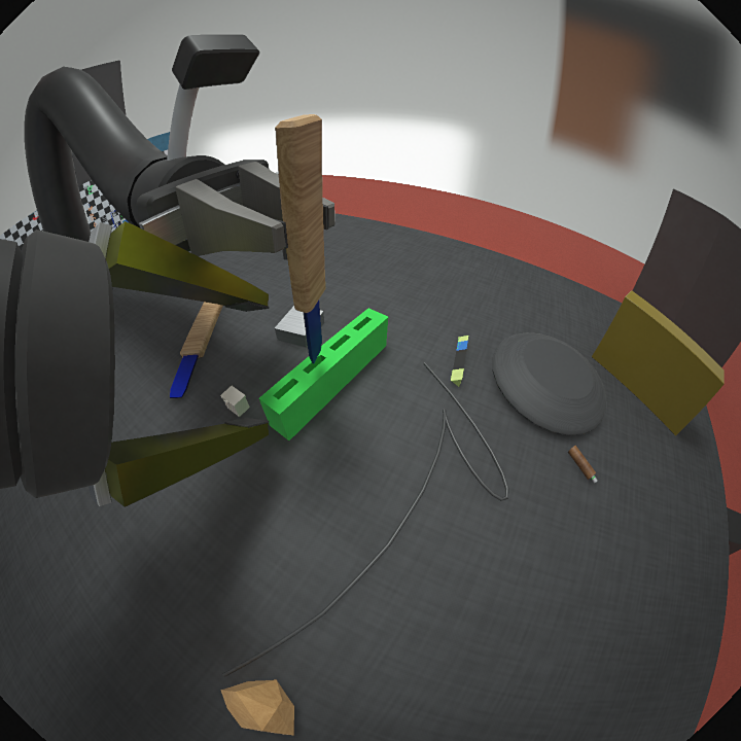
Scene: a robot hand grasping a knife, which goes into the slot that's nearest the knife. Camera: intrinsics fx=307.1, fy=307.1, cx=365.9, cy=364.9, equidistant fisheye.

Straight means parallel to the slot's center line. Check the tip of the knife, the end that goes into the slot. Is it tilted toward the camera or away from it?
Away from it

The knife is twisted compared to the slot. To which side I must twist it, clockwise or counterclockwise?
Clockwise

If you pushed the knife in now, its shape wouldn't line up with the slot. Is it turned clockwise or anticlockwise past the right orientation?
It's turned anticlockwise past it.

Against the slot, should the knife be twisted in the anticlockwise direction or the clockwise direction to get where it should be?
clockwise

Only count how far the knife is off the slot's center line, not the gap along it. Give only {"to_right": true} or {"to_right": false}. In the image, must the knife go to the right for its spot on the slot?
{"to_right": false}

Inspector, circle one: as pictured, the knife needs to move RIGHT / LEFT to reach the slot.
Left

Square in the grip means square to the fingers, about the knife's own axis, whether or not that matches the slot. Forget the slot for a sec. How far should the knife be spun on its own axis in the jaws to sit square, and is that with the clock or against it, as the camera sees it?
19 degrees with the clock

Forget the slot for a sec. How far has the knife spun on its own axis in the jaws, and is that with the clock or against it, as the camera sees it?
19 degrees against the clock

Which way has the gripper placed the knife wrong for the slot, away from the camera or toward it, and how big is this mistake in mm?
Toward the camera, 4 mm.

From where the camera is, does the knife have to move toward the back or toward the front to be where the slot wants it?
back

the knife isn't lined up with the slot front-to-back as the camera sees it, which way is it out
forward, toward the camera
